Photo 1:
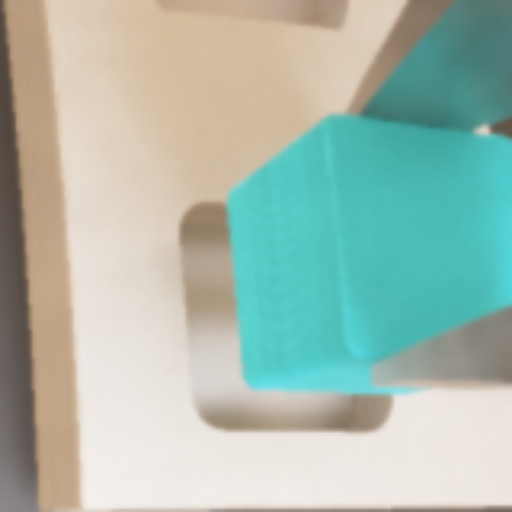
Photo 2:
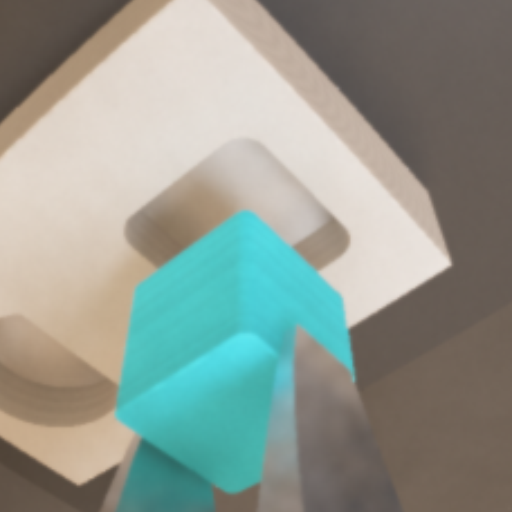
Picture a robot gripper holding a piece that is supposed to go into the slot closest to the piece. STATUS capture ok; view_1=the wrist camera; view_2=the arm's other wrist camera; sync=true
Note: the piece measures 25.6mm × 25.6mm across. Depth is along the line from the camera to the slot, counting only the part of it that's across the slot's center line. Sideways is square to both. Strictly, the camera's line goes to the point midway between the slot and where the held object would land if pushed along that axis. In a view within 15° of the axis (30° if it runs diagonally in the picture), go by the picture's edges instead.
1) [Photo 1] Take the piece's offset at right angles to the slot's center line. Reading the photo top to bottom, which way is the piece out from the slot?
Toward the top
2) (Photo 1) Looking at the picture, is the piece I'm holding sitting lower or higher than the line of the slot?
higher
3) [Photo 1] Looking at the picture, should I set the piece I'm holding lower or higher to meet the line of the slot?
lower
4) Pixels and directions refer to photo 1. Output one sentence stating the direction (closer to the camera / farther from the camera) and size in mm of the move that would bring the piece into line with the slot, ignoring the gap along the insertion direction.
Move it 1 mm farther from the camera.
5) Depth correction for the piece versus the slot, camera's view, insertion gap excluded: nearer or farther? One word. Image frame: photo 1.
farther
